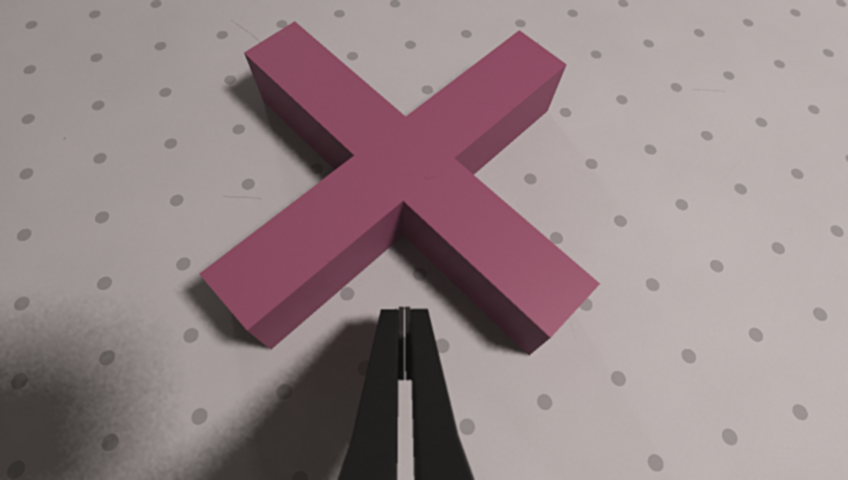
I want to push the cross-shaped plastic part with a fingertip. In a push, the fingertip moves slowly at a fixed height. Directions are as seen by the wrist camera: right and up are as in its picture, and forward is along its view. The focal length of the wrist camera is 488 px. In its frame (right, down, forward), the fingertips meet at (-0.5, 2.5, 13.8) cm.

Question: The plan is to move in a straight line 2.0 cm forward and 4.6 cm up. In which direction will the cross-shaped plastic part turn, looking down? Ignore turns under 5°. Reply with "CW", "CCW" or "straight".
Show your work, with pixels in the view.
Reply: The push goes from (404, 328) to (405, 176).
In the view, it goes mostly up.
The center of mass is at (404, 177). Projected to the push's height, it's at (404, 172).
The push's line passes through the center of mass.
Pushing up, through the center of mass, slides it with almost no turn.
Answer: straight
